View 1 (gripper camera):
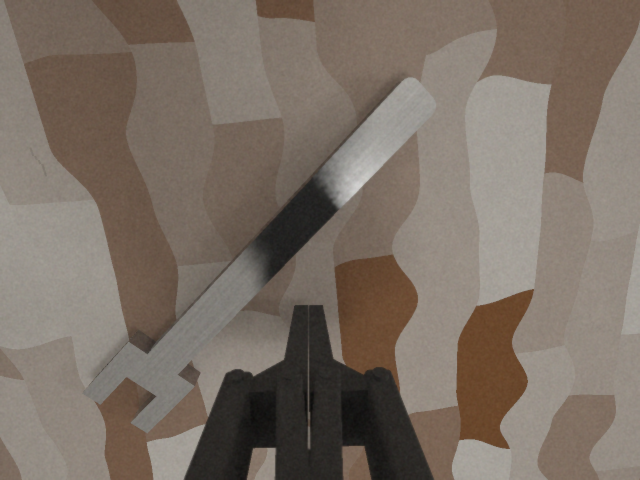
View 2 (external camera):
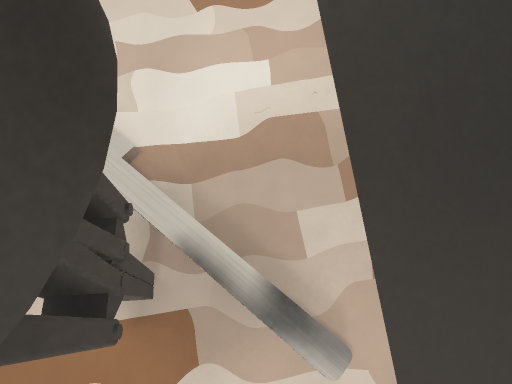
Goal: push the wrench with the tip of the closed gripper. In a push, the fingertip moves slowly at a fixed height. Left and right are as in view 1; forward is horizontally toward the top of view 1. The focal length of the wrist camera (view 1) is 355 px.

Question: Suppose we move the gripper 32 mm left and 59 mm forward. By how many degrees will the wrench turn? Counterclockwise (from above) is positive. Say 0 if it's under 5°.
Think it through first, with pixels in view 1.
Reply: The push goes from (308, 326) to (217, 182).
In view 1, it goes mostly up.
The center of mass is at (237, 283).
The push's line passes right of the center of mass.
Pushing up, right of the center of mass, turns it counterclockwise.
Answer: 29

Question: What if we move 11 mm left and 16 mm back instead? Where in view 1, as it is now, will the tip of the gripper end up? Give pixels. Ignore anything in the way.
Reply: (283, 359)
